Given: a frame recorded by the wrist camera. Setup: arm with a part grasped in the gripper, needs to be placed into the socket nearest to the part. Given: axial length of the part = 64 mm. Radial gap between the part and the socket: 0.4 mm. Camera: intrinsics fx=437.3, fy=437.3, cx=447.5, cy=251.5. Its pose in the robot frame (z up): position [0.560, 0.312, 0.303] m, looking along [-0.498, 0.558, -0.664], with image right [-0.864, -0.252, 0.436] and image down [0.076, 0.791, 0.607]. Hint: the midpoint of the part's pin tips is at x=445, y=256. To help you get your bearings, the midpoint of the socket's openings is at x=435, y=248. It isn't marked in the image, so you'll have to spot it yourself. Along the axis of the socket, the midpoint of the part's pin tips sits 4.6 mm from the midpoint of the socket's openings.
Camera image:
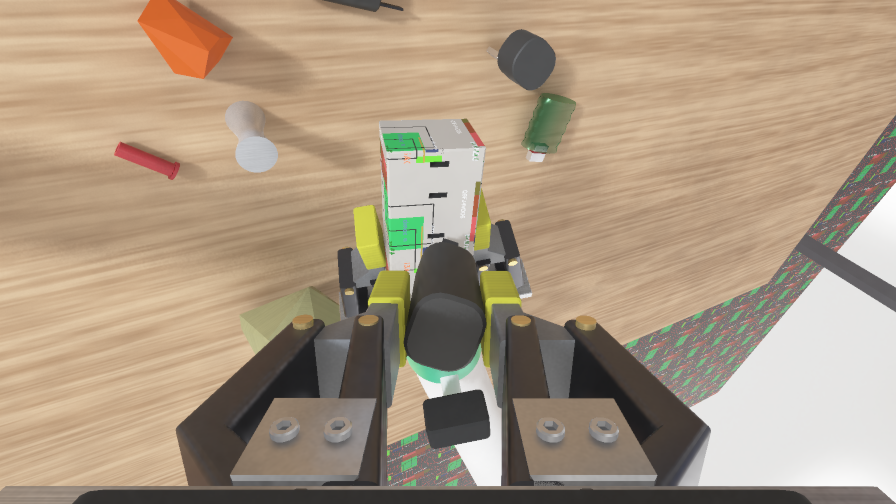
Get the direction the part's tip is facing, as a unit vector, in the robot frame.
[-0.49, 0.28, -0.83]

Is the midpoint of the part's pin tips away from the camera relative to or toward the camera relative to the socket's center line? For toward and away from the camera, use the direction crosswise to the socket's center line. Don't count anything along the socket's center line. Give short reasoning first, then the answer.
Tip at x=445, y=256, socket at x=435, y=248
Gap along the axis ≈ 4.6 mm
Pushed straight in, it lands at x=442, y=249
Its miss has a component of 3.0 px away from the camera
Scale that way ≈ 1.89 px/mm
Offset = 3.0 / 1.89 = 1.6 mm
Answer: Away

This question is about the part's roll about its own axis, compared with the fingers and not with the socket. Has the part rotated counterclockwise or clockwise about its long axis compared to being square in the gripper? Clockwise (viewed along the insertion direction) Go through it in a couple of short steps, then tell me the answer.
Across its tip, its midline runs from x=437, y=253 to x=452, y=258
Square in the fingers, that would run from x=437, y=256 to x=452, y=256
So it's rolled about 19° clockwise
Answer: Clockwise

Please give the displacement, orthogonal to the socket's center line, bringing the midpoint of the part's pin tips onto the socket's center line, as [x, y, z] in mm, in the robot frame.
[3.1, -0.1, -0.8]

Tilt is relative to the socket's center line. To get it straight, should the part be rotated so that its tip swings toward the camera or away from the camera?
Toward the camera

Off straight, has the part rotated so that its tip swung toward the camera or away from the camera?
Away from the camera

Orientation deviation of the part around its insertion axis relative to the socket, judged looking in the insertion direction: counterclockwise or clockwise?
clockwise

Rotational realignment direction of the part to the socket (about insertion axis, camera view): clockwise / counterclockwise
counterclockwise

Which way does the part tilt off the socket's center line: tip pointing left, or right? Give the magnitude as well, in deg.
Right, 6°

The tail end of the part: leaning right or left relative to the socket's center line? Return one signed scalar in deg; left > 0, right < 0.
6
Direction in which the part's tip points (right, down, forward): [-0.01, -0.32, 0.95]
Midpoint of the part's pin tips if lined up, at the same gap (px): x=437, y=255
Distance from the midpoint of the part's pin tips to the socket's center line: 3.2 mm
